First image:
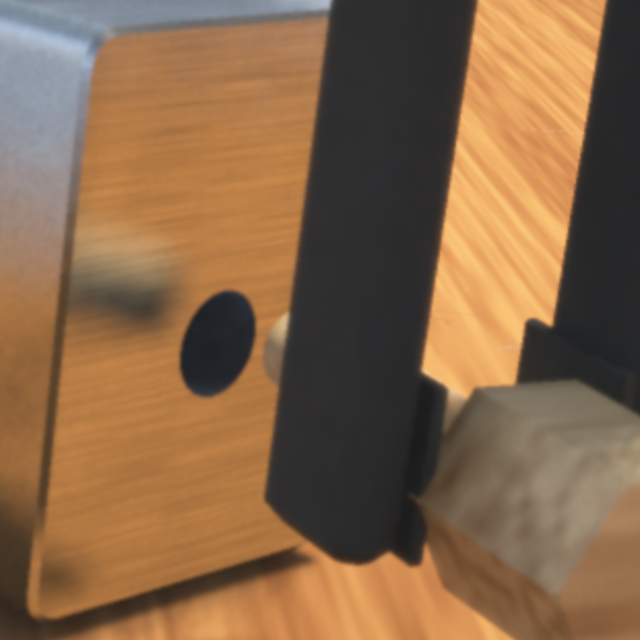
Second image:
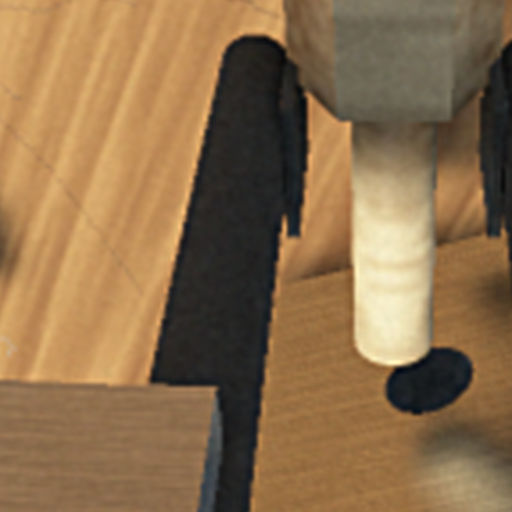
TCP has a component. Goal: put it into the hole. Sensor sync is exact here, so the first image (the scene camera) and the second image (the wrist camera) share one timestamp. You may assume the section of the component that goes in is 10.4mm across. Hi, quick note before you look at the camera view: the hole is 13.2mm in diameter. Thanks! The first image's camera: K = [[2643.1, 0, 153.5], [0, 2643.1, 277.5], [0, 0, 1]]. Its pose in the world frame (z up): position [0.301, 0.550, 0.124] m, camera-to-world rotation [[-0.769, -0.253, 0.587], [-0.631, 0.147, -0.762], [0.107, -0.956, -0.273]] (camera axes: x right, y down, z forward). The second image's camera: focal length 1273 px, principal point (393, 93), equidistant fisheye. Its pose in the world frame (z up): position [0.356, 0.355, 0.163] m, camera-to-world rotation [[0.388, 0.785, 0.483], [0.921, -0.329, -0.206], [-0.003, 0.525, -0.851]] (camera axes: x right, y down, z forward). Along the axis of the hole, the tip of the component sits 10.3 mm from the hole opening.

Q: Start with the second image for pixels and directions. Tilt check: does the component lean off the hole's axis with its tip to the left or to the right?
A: Left
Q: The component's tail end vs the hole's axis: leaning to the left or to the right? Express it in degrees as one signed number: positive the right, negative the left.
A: 17.7
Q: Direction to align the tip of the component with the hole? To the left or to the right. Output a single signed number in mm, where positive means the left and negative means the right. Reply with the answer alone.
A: -2.5
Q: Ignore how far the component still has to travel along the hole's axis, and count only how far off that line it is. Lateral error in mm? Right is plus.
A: -2.5 mm
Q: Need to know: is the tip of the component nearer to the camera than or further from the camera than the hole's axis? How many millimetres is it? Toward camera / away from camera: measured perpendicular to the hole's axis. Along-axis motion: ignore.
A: 2.0 mm nearer
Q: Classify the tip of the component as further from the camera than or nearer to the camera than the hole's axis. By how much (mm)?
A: 2.0 mm nearer
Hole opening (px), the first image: (218, 343)
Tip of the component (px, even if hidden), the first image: (296, 345)
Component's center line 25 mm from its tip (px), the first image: (414, 422)
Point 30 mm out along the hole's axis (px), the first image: (416, 420)
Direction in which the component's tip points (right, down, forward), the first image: [-0.46, -0.31, 0.83]
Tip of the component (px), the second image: (393, 345)
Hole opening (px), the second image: (428, 379)
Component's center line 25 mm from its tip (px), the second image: (393, 195)
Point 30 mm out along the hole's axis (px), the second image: (360, 221)
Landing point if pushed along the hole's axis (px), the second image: (416, 395)
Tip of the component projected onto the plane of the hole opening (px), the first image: (231, 321)
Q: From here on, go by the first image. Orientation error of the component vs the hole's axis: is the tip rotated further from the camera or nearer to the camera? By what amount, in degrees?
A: 16.5° further
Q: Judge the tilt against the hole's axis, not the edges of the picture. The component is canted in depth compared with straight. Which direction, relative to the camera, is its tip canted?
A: Away from the camera
